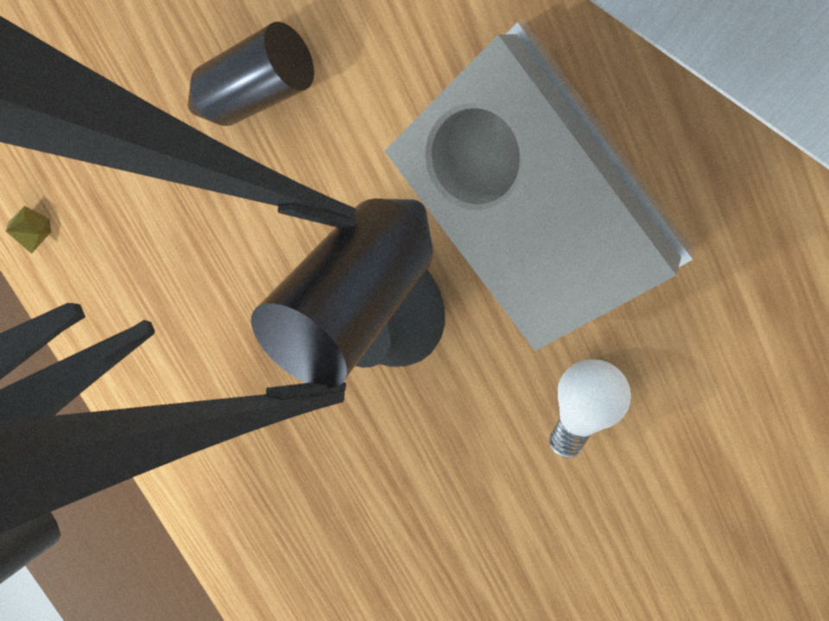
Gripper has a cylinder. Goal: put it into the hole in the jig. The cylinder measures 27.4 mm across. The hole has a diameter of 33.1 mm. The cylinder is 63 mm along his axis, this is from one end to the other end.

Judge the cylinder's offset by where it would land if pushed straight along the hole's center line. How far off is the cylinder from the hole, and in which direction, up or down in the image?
6.4 mm down

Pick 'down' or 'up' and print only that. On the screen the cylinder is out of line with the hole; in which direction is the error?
down

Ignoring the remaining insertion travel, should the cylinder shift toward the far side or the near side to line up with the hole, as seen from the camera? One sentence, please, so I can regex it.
It should shift toward the near side.

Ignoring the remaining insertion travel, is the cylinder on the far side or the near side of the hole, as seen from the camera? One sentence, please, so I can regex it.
It is on the far side.

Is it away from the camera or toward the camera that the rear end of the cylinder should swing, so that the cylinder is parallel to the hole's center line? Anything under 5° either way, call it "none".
toward

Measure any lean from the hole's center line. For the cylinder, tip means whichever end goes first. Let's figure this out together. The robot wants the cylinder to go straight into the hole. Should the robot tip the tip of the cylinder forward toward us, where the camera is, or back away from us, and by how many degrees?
Back away from us, 9 degrees.

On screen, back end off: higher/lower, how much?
Lower, 14°

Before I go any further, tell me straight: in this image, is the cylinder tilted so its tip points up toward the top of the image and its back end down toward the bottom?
Yes
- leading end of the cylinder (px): [415, 210]
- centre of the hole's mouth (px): [472, 158]
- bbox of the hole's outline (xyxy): [429, 108, 518, 205]
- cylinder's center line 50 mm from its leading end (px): [328, 312]
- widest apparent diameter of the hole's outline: 97 px
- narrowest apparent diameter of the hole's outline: 88 px
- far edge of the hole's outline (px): [435, 178]
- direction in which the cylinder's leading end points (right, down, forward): [0.45, -0.63, 0.63]
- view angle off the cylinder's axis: 43°
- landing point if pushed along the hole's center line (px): [459, 186]
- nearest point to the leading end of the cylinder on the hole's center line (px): [428, 179]
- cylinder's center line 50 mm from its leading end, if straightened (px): [319, 262]
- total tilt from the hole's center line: 17°
